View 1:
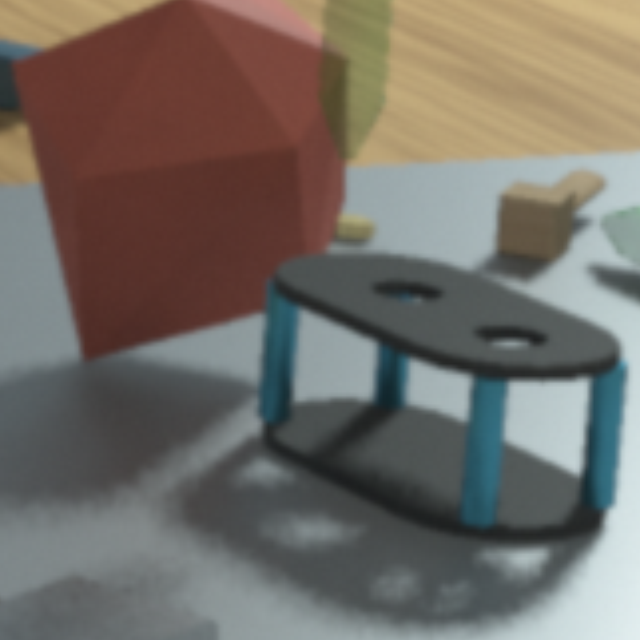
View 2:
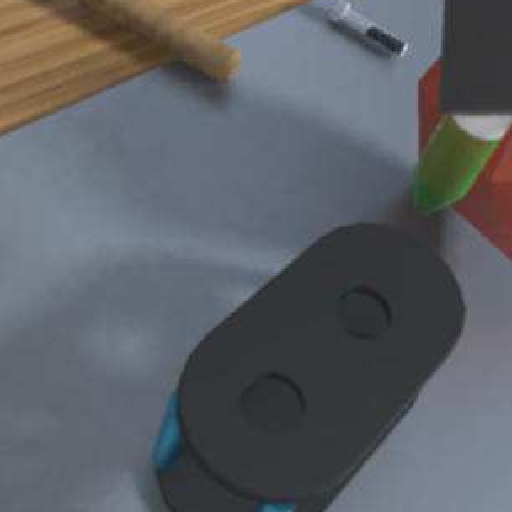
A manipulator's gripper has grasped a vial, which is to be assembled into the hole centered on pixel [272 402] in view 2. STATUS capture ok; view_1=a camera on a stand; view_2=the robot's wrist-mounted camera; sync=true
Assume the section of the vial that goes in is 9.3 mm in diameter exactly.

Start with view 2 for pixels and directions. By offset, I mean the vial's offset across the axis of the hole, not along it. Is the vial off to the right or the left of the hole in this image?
The right
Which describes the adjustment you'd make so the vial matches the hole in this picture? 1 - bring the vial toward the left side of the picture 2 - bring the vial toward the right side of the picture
1
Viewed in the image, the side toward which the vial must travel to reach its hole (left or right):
Left
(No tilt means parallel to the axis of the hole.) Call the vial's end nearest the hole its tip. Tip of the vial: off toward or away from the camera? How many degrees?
Toward, 2°
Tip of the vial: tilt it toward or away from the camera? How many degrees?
Away, 2°
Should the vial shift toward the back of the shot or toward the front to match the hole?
Toward the front
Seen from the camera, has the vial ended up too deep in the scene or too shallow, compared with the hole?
Too deep
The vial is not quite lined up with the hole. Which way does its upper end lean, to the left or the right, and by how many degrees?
To the right, 2°
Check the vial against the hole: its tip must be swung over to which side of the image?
Right
